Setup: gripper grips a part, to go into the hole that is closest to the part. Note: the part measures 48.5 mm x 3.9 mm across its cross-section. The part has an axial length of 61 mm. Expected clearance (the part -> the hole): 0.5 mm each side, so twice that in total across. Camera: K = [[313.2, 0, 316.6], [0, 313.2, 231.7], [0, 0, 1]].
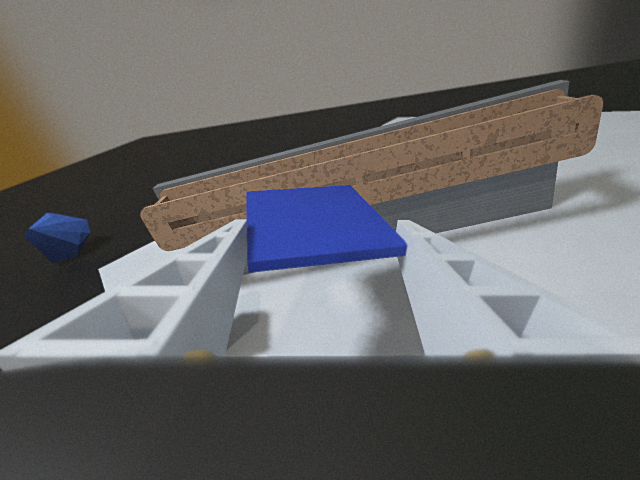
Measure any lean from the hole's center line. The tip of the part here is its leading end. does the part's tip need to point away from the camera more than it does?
no
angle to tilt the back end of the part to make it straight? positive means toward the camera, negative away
-4°
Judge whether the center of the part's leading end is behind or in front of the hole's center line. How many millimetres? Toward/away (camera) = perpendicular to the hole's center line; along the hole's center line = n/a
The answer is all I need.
in front, 6.3 mm
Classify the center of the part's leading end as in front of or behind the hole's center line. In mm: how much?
in front, 6.3 mm
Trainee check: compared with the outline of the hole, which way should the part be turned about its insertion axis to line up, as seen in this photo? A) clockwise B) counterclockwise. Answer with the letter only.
B
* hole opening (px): [308, 193]
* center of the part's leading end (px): [299, 192]
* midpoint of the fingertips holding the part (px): [322, 232]
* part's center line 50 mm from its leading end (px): [323, 241]
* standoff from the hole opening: 14.1 mm
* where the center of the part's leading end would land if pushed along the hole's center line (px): [300, 181]
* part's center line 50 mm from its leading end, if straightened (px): [294, 251]
